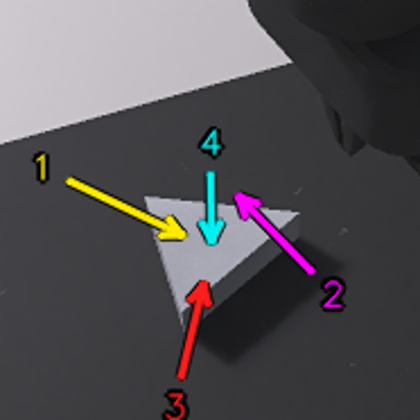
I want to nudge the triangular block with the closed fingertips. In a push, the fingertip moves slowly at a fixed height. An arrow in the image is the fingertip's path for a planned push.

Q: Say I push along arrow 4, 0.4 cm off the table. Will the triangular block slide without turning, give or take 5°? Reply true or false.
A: true

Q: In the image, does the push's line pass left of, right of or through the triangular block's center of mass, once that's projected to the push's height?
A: Through it

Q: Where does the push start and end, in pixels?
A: From (210, 174) to (211, 241)
